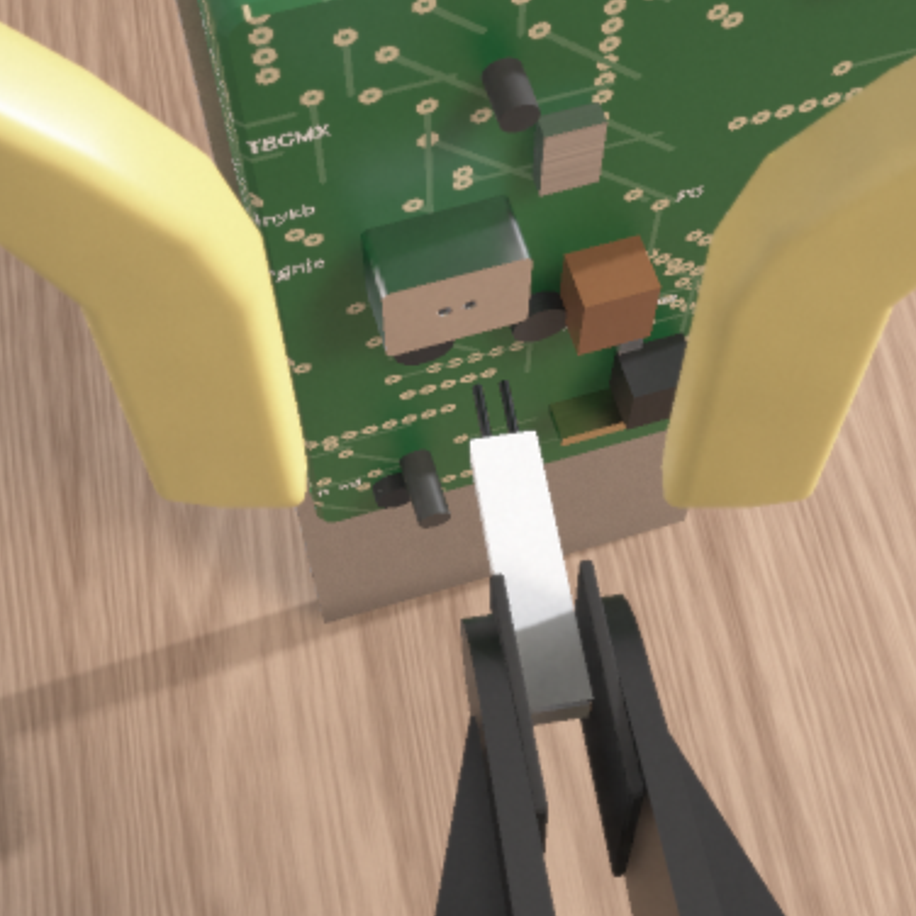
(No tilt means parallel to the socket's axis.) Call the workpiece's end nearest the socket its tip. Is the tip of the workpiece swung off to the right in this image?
Yes.
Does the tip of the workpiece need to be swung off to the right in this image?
No.
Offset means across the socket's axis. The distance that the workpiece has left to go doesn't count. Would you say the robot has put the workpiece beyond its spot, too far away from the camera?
No
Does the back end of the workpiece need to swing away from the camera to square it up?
Yes
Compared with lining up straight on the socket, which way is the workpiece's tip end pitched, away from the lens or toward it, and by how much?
Away from the lens, 7.4°
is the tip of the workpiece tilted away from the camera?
yes
